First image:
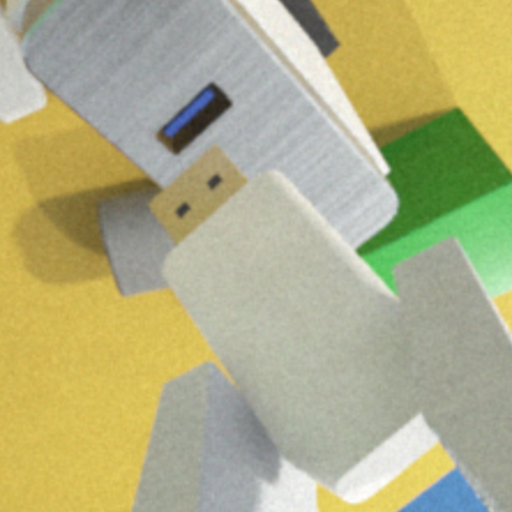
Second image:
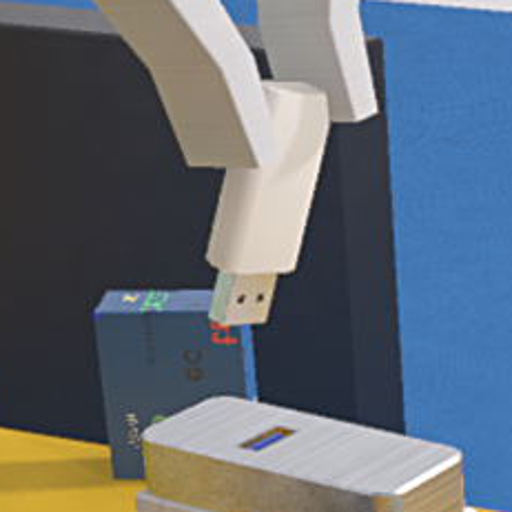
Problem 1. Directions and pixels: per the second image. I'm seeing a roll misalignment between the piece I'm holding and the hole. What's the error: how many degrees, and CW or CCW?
7° CW
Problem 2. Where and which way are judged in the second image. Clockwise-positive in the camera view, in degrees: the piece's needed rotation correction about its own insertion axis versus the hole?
-7°
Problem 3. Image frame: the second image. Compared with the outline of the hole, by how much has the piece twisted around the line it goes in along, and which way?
Clockwise, 7°.
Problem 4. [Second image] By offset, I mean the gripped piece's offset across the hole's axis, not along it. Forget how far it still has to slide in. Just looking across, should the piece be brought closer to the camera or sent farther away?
closer
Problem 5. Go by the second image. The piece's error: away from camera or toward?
Away from the camera.
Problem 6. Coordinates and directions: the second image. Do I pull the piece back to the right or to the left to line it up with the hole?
right
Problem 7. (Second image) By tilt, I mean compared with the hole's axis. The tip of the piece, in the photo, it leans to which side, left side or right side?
left
